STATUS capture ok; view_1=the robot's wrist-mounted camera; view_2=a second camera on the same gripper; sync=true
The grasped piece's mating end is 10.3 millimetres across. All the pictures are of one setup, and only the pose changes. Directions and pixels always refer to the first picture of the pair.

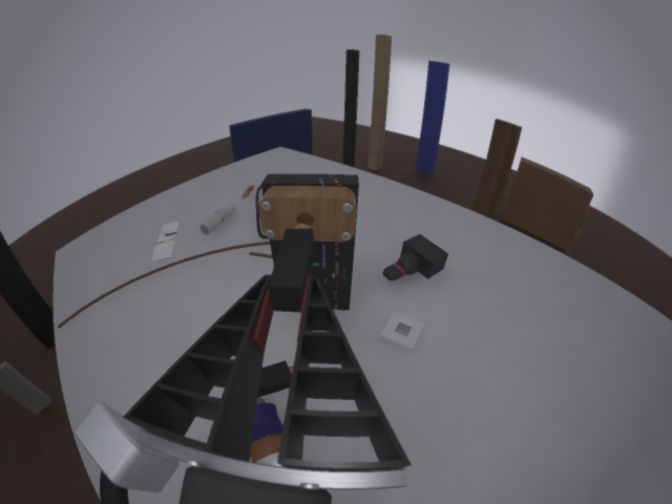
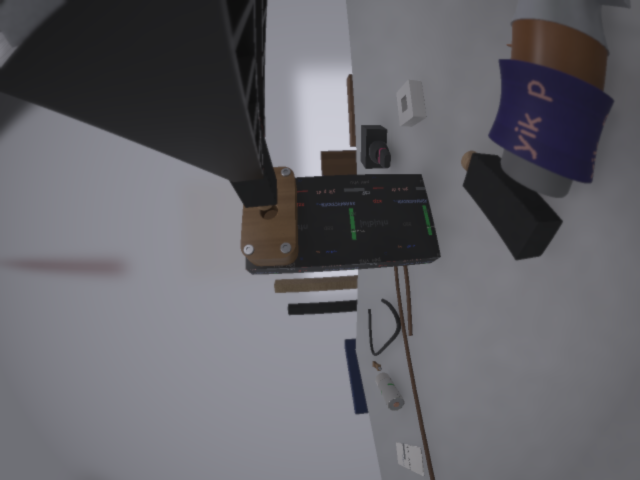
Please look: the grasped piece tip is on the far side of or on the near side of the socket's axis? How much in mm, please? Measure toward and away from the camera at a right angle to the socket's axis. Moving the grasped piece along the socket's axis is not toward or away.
0.1 mm to the near side
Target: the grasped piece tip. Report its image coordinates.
x=302, y=230
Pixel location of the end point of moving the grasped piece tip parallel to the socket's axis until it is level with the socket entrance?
x=305, y=220

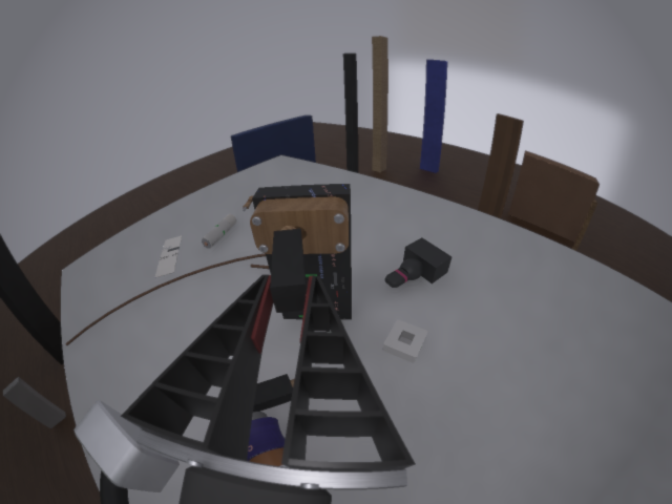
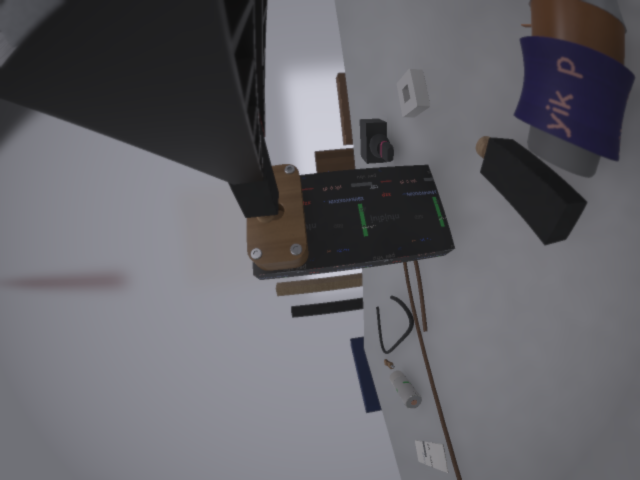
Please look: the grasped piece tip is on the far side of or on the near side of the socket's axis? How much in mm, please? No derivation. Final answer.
2.3 mm to the near side
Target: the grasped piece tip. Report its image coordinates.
x=288, y=232
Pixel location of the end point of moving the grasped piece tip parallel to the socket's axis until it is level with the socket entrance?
x=289, y=228

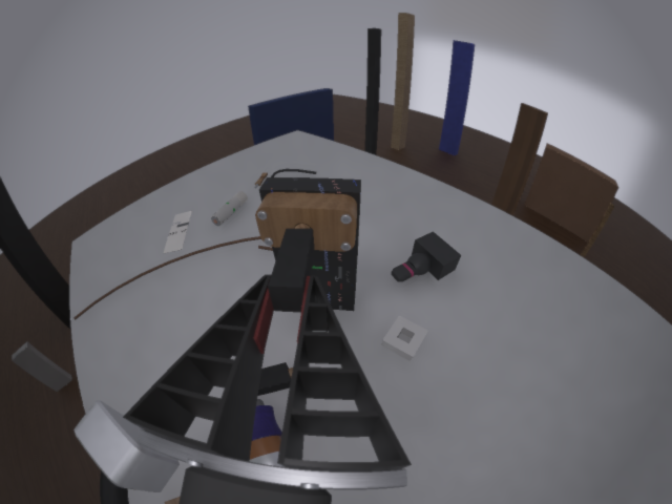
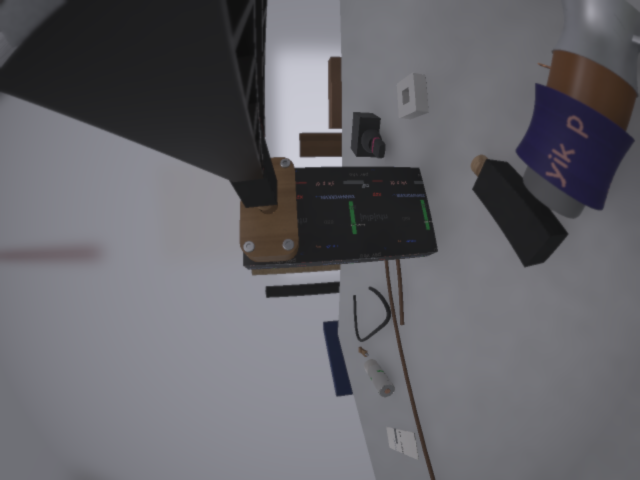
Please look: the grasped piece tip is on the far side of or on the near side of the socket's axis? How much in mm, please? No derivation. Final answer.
1.7 mm to the near side
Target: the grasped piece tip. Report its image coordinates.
x=302, y=230
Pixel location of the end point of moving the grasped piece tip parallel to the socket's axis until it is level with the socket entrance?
x=303, y=228
